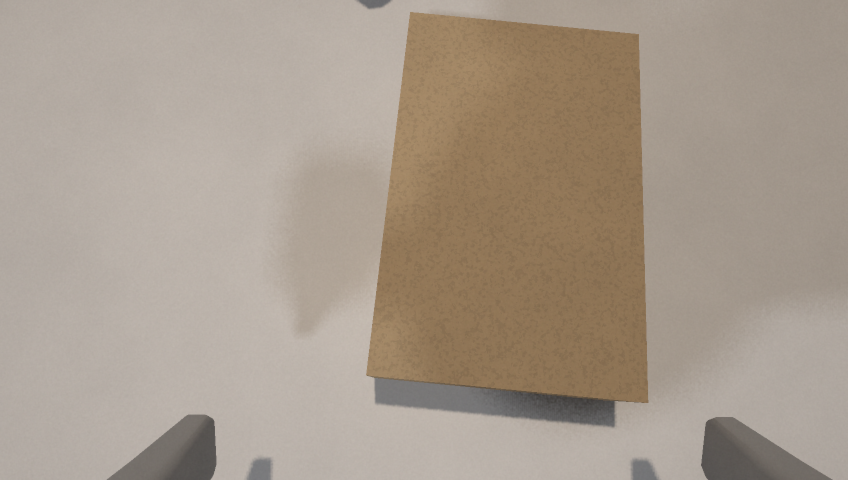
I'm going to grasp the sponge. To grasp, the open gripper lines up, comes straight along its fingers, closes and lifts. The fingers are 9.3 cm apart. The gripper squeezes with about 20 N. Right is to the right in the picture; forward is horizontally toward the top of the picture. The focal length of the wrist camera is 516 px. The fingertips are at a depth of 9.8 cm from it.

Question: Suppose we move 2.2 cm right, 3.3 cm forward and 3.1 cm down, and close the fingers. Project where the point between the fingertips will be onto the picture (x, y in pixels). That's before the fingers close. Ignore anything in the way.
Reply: (532, 300)

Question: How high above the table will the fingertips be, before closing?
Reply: 1.6 cm

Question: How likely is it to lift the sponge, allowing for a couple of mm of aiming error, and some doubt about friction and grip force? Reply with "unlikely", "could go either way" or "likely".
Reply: likely

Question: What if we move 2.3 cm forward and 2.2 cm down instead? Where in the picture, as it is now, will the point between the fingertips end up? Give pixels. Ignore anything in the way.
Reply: (451, 333)

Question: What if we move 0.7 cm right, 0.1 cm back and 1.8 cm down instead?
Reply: (487, 439)
